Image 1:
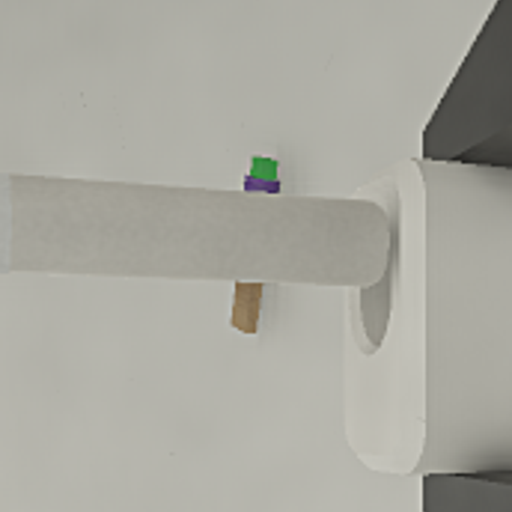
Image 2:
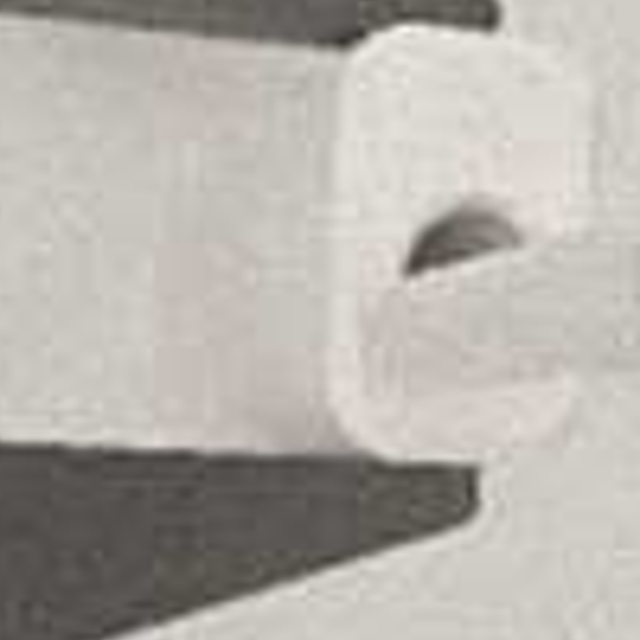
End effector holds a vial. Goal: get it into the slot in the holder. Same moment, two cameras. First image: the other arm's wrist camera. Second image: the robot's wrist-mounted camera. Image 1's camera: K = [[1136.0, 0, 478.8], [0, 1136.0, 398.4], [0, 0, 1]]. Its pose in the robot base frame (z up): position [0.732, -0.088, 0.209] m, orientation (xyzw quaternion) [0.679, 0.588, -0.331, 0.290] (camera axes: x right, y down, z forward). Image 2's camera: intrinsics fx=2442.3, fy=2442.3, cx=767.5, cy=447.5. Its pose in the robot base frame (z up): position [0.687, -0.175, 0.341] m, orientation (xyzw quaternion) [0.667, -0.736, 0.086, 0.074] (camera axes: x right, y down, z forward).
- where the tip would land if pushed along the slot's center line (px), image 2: (414, 336)
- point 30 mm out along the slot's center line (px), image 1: (103, 281)

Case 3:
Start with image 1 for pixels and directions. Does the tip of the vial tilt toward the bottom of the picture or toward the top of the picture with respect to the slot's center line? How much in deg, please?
0 degrees
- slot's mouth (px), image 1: (369, 293)
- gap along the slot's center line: 1.2 mm
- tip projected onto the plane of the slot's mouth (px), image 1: (385, 245)
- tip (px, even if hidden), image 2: (418, 336)
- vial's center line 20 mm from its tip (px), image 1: (197, 234)
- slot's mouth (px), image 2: (479, 281)
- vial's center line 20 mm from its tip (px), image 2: (498, 320)
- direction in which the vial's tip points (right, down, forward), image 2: [-0.43, 0.02, 0.90]

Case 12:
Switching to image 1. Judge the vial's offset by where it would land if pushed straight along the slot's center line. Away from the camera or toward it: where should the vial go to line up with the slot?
Away from it
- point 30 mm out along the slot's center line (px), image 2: (610, 250)
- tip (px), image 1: (375, 244)
